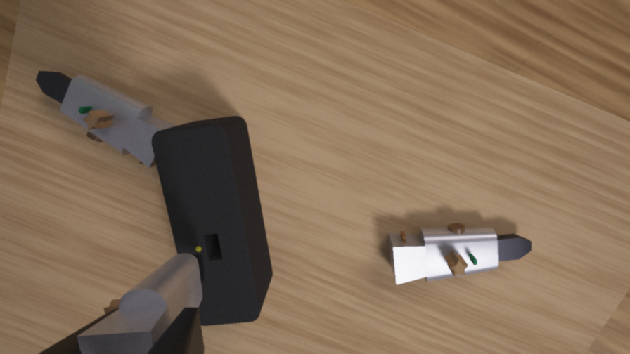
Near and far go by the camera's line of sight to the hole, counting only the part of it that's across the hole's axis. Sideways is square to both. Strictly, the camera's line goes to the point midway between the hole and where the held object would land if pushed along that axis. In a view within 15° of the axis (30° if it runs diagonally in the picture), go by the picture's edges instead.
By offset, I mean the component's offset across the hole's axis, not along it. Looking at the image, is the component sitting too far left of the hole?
Yes
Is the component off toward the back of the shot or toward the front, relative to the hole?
Toward the back
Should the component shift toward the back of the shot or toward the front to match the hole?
Toward the front
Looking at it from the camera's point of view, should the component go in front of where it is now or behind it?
front
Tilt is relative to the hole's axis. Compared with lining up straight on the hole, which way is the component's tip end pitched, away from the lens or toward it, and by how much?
Away from the lens, 4°
